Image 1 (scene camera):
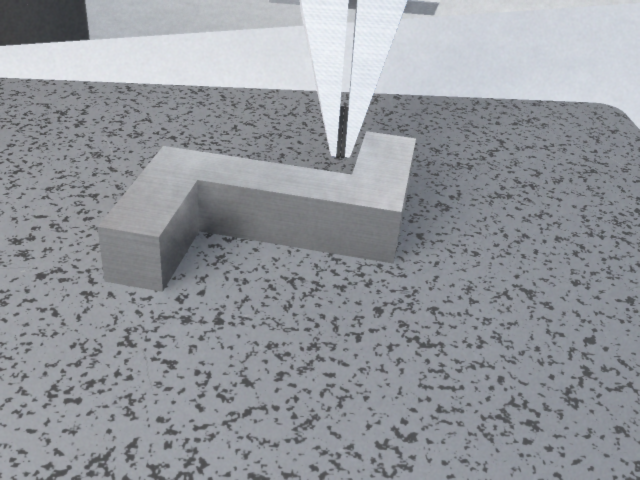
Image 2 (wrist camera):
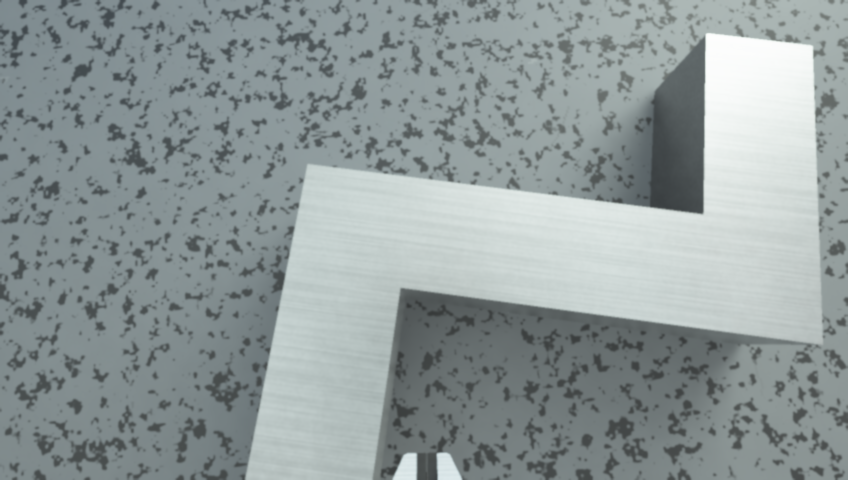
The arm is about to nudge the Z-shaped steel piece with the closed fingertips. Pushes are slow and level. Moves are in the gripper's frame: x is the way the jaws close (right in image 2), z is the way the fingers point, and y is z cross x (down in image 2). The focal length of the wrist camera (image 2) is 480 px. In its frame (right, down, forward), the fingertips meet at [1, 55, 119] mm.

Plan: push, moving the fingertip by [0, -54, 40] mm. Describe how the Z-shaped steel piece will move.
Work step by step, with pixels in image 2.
The push goes from [426, 461] to [422, 202].
In image 2, it goes mostly up.
The center of mass is at [539, 260].
The push's line passes left of the center of mass.
Pushing up, left of the center of mass, turns it clockwise.
Answer: It slides, and turns clockwise by about 20° (seen from above).
